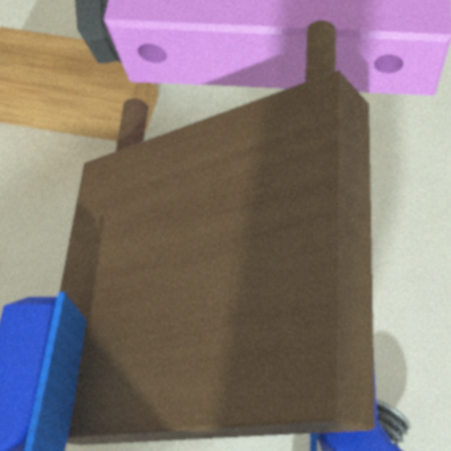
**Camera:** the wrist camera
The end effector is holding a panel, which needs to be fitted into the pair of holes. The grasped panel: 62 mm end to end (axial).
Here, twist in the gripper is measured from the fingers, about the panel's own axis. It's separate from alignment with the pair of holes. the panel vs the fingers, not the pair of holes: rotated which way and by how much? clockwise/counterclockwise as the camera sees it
counterclockwise, 32°
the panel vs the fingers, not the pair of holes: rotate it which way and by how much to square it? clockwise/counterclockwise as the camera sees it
clockwise, 32°
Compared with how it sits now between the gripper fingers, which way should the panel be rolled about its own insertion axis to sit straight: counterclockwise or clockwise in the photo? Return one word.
clockwise
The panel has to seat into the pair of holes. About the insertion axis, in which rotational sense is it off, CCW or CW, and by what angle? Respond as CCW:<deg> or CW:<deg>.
CCW:32
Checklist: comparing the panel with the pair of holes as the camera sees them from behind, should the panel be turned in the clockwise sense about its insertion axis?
Yes
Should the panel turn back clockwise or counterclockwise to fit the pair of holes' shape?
clockwise
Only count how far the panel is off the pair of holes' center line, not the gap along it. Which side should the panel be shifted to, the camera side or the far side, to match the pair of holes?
The camera side, 3 mm.
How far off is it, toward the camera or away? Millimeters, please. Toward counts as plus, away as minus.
-3 mm
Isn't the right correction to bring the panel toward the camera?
Yes
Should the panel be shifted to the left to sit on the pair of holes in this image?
No
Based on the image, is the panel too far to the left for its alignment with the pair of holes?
Yes
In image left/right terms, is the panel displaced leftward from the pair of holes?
Yes
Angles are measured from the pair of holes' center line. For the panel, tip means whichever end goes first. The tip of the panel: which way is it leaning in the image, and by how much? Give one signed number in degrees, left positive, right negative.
2°
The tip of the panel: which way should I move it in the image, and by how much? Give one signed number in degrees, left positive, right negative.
-2°
